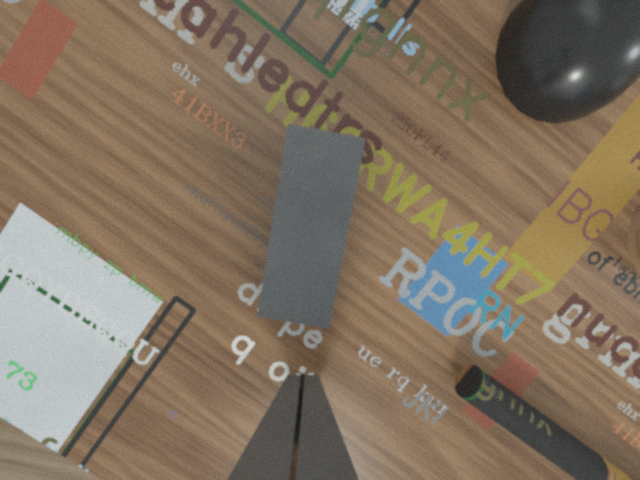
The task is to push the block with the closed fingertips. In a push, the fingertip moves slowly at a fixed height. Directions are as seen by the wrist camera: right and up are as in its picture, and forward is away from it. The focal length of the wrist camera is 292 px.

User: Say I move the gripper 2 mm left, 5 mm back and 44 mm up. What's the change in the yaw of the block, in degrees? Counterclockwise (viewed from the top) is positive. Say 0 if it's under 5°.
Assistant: 0
